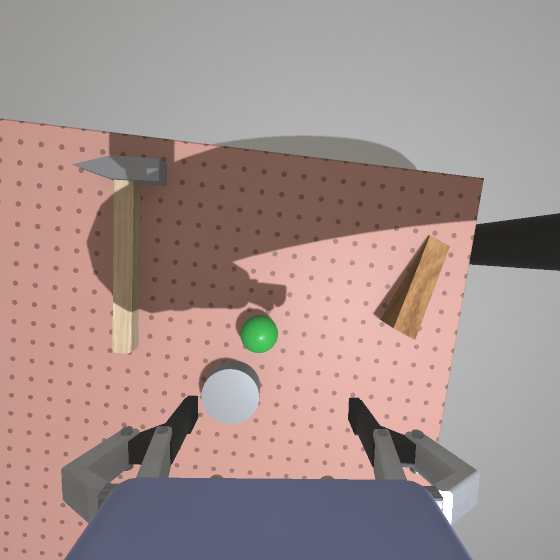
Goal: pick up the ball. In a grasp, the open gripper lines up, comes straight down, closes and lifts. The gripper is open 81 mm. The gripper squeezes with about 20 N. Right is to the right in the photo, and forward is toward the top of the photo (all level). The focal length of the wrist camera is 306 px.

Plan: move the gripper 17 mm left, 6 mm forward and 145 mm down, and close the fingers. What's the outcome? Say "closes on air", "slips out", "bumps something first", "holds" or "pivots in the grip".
holds

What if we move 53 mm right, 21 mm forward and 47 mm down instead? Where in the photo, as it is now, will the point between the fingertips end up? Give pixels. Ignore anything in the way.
(351, 343)

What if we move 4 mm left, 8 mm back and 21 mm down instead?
(266, 403)

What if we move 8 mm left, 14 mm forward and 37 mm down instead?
(261, 359)

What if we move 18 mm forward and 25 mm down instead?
(273, 358)

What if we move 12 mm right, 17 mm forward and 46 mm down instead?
(291, 350)

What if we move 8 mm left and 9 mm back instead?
(258, 424)

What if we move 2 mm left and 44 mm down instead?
(270, 375)
